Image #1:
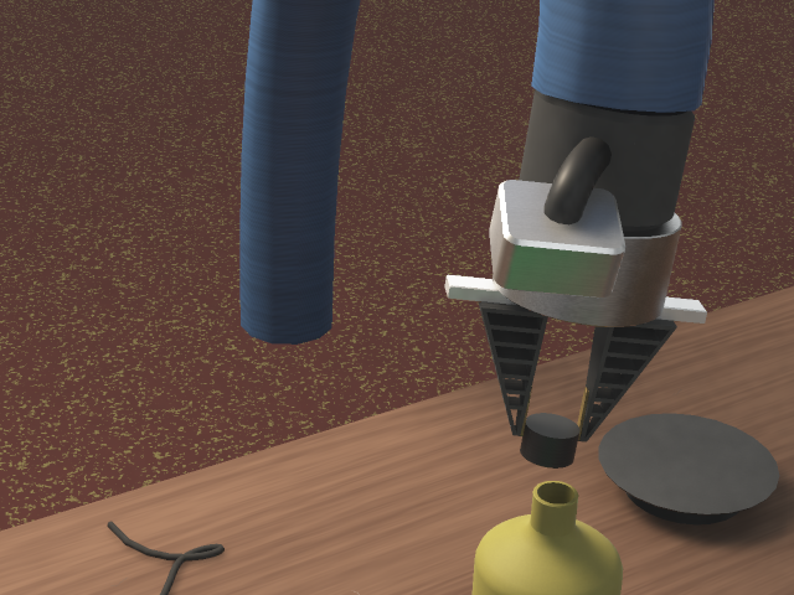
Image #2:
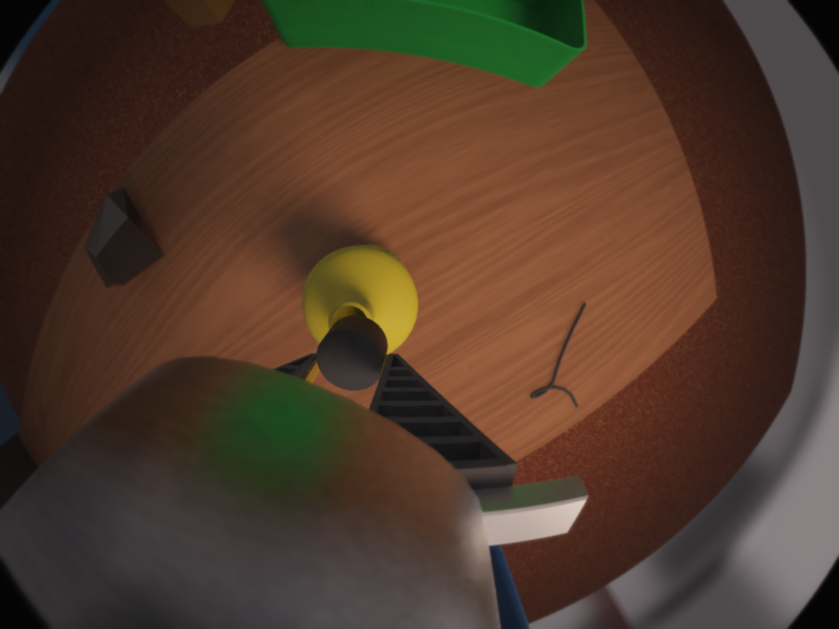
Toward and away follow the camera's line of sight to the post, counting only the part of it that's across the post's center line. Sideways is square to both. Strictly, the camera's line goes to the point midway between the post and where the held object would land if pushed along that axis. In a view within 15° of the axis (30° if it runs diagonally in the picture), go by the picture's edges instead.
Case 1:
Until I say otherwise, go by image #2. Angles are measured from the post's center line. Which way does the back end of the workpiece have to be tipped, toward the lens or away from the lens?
Toward the lens
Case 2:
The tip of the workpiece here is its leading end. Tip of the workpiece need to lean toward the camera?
No
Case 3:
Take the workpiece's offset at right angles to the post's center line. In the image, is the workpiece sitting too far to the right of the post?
Yes
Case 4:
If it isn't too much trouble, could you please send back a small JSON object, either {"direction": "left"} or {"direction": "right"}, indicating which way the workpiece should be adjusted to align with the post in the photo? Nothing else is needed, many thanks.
{"direction": "left"}
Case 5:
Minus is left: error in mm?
6 mm
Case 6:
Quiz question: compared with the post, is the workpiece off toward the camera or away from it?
Away from it
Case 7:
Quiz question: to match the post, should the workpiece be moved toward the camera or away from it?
Toward it
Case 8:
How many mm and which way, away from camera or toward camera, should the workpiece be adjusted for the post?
1 mm toward the camera.
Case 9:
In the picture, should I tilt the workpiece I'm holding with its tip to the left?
Yes
